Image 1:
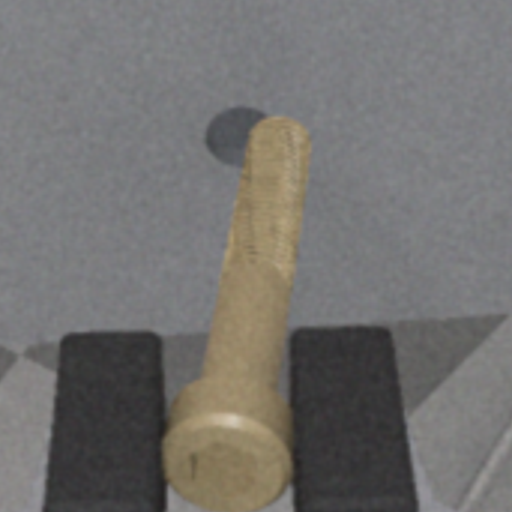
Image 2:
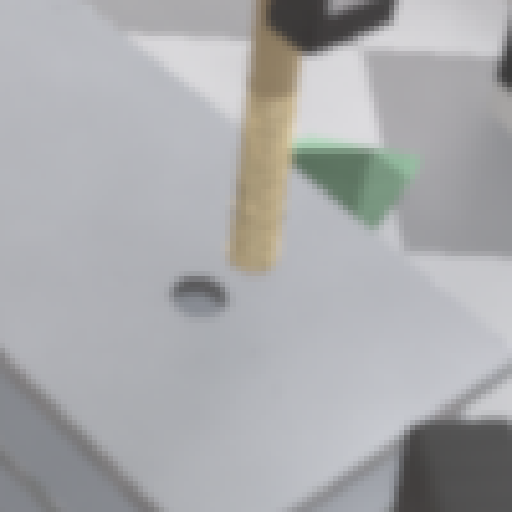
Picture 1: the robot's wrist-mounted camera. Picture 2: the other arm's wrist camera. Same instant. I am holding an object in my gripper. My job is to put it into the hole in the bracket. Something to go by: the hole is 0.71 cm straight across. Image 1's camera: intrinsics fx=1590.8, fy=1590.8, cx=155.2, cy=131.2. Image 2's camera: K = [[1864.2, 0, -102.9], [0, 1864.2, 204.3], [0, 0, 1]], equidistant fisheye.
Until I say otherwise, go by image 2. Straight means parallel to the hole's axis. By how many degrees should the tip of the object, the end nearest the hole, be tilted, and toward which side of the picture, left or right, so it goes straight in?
4° to the left
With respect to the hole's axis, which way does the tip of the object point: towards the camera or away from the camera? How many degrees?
7 degrees towards
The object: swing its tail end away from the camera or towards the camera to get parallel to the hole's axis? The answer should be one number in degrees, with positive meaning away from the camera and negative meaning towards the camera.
-7
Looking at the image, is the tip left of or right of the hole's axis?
Right
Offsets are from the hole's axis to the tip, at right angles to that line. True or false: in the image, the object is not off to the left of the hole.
True
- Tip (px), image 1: [280, 142]
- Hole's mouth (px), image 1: [241, 137]
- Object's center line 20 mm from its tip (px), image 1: [258, 267]
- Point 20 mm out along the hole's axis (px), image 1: [246, 263]
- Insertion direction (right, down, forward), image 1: [0.02, -0.55, 0.84]
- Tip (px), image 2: [252, 260]
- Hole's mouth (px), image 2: [199, 296]
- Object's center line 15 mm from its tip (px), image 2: [265, 151]
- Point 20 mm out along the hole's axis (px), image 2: [222, 170]
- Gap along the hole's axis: 7 mm
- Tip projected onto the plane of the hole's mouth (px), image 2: [243, 302]
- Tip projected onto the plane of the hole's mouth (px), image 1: [276, 102]
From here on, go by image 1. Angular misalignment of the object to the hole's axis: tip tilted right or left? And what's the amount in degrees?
7 degrees right
